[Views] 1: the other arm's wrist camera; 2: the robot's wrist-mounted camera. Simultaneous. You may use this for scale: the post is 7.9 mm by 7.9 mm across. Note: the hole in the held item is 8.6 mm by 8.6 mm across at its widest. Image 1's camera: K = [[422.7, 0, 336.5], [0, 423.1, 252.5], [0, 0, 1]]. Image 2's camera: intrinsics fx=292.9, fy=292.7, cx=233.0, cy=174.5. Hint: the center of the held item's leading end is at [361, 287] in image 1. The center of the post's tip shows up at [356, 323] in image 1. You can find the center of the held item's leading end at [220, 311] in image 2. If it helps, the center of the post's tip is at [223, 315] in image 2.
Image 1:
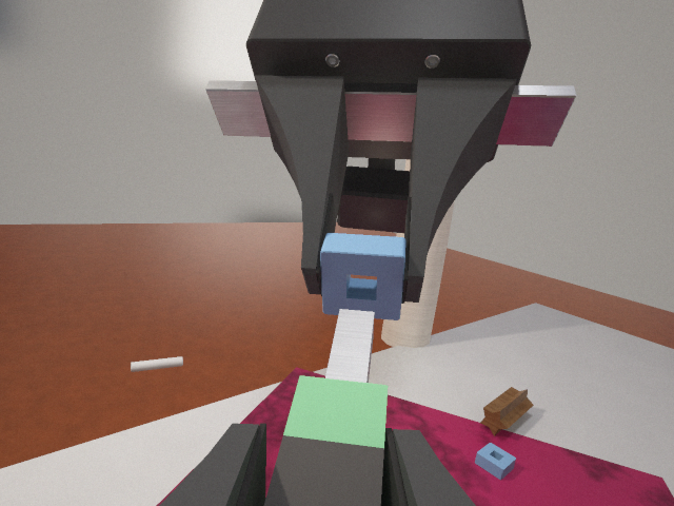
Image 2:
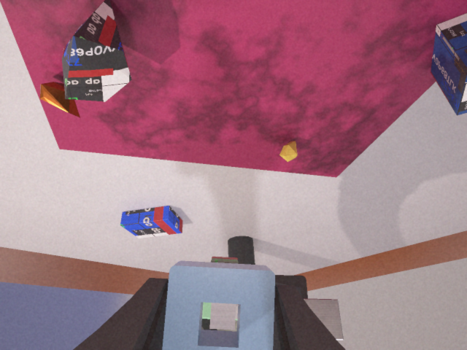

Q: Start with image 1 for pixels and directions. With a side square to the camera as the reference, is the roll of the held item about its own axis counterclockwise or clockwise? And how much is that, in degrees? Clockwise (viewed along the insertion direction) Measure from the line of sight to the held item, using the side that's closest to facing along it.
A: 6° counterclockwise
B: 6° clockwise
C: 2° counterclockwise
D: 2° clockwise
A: B
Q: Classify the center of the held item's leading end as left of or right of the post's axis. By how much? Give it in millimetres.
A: 0 mm
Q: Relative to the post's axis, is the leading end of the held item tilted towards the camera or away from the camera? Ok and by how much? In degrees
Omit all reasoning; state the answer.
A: 0°
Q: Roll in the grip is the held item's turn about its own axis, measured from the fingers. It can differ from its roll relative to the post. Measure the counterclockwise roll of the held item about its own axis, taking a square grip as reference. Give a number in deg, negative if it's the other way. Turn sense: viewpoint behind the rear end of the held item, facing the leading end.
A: 0
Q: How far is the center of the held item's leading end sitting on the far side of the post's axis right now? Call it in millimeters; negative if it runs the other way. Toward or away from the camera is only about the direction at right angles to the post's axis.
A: 7
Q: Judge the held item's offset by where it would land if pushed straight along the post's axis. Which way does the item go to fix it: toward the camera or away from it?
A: Toward the camera, 7 mm.
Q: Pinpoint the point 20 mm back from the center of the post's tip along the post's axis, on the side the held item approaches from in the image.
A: [364, 271]
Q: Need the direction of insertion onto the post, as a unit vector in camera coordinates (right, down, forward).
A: [-0.15, 0.56, -0.82]
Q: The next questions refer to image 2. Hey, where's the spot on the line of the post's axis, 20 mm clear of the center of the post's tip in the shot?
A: [222, 340]
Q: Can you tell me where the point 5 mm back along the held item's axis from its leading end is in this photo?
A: [219, 317]
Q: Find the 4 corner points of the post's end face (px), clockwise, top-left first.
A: [211, 302], [236, 303], [234, 329], [209, 328]
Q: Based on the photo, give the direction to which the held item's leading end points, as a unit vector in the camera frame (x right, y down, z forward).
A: [-0.03, 0.17, 0.98]
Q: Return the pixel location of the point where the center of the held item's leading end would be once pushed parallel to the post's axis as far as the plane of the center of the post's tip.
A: [221, 291]
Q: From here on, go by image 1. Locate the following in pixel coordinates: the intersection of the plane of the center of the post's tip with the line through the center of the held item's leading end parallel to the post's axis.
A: [352, 344]
